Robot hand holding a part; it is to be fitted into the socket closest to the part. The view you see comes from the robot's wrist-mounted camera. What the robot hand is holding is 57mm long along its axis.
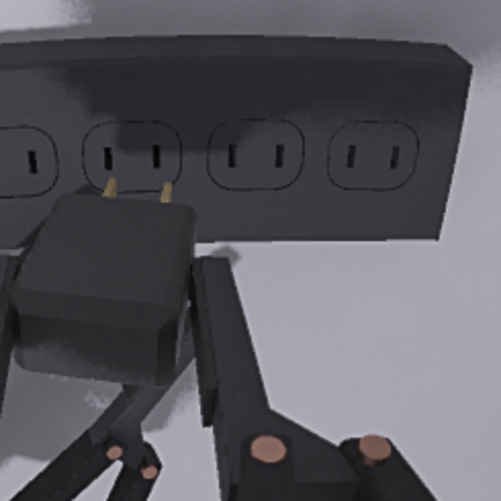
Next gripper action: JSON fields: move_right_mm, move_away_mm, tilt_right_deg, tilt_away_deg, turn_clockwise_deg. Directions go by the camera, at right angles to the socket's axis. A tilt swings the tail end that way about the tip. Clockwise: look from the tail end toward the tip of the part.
{"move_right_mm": -1.8, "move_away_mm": 2.8, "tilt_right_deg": 10, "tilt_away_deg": 0, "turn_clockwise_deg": -3}
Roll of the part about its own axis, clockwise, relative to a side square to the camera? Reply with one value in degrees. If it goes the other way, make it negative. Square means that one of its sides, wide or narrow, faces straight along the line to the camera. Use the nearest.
-15
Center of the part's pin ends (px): [140, 191]
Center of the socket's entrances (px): [132, 157]
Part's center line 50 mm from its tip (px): [96, 326]
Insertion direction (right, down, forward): [0.01, -0.62, 0.78]
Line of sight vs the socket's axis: 25°
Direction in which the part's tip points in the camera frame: [0.18, -0.62, 0.76]
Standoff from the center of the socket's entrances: 24.2 mm
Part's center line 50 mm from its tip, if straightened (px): [146, 326]
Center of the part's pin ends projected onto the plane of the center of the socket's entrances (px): [139, 148]
